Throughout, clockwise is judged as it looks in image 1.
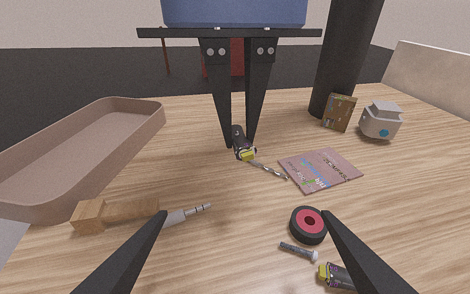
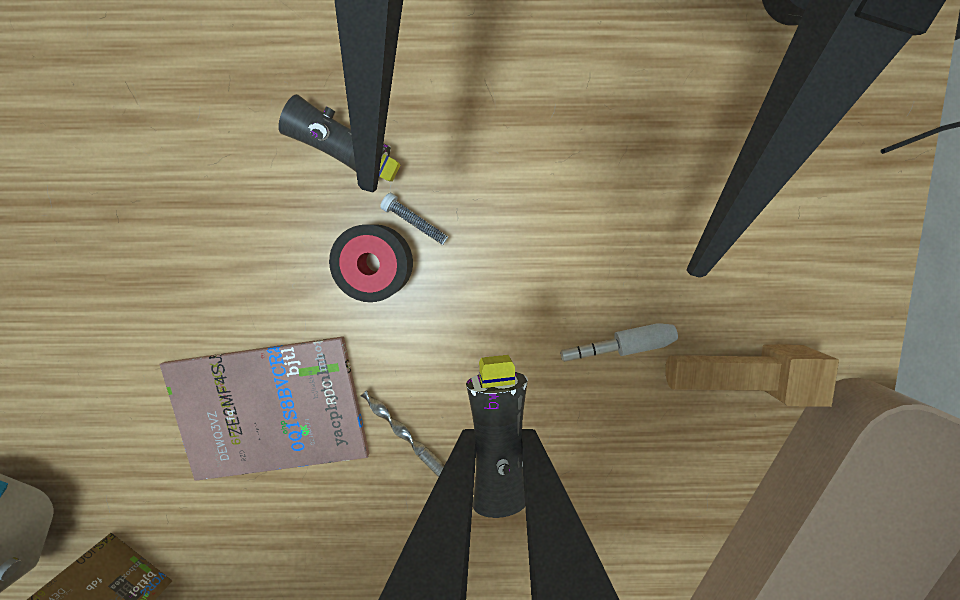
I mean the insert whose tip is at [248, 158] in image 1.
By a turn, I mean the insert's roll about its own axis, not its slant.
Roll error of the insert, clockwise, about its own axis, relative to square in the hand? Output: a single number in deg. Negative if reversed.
-11.3
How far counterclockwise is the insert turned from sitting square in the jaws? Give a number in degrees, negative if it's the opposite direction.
+11.3
